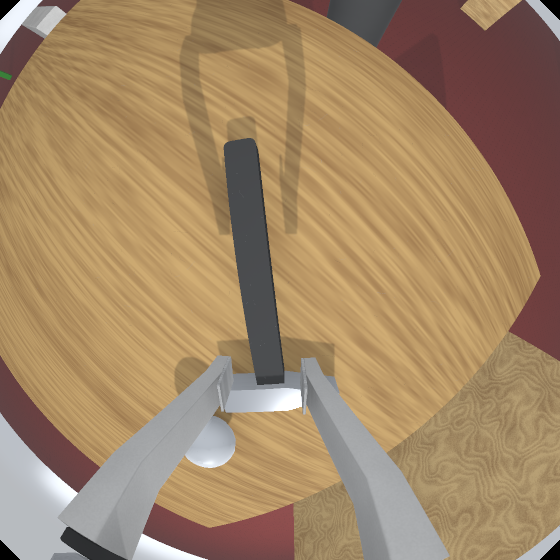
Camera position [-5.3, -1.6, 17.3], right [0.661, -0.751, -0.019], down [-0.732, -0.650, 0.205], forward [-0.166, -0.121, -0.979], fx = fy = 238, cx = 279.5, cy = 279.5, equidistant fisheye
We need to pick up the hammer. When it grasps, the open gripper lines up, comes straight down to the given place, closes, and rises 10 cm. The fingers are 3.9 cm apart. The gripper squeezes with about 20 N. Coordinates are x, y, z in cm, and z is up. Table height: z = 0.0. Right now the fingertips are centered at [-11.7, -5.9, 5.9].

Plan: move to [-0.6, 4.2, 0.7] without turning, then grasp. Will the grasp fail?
Yes

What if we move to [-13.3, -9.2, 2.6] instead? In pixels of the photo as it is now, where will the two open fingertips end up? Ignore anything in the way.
[262, 383] and [314, 383]

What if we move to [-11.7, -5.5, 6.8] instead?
[222, 373] and [295, 376]

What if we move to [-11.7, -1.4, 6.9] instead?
[162, 325] and [233, 329]

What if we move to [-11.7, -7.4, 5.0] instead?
[253, 375] and [316, 375]

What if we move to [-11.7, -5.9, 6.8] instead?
[229, 378] and [301, 380]

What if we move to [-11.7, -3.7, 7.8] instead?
[189, 363] and [268, 368]

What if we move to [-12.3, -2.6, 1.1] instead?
[205, 312] and [256, 314]

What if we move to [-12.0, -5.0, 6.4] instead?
[214, 367] and [285, 370]
